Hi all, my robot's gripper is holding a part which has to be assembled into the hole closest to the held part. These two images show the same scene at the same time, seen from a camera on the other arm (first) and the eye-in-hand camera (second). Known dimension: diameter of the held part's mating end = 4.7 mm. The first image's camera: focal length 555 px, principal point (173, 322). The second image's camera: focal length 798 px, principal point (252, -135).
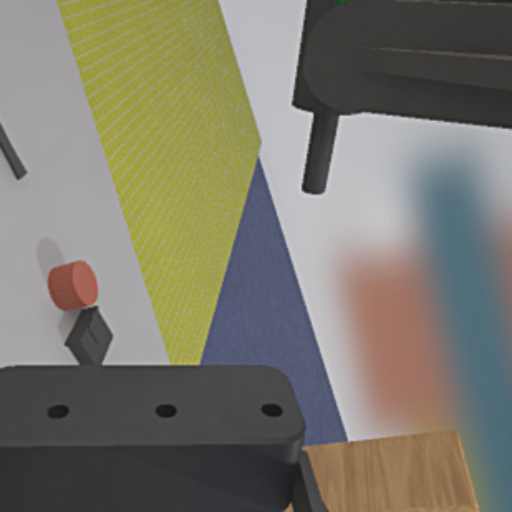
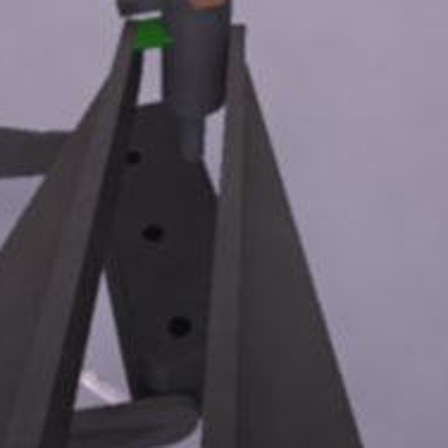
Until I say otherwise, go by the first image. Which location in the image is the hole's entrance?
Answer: (271, 409)
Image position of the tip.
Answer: (313, 190)
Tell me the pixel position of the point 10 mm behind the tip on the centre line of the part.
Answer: (322, 139)
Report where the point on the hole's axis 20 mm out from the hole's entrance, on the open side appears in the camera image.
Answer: (282, 343)
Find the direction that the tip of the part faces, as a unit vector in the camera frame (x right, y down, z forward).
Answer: [-0.03, 0.83, 0.55]
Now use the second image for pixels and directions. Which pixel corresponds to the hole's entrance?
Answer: (179, 326)
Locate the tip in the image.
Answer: (193, 153)
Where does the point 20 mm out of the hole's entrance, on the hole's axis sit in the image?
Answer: (183, 268)
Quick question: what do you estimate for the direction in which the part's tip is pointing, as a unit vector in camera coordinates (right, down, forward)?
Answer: [-0.05, 0.89, 0.45]
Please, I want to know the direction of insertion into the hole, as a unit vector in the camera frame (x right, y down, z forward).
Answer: [-0.09, 0.89, 0.44]
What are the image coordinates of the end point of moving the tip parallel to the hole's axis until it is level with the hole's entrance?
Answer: (180, 330)
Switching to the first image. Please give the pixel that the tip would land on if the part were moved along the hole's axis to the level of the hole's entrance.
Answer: (276, 409)
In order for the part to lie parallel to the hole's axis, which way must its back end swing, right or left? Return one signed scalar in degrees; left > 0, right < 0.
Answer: 0.4
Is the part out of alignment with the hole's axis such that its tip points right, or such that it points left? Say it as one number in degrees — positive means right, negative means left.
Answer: -0.4
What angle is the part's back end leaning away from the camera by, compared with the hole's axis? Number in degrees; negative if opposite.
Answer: -2.2
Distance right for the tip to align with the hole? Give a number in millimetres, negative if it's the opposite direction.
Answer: -1.0
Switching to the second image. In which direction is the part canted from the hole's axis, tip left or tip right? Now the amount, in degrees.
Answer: right, 2.1°
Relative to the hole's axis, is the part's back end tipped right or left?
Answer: left
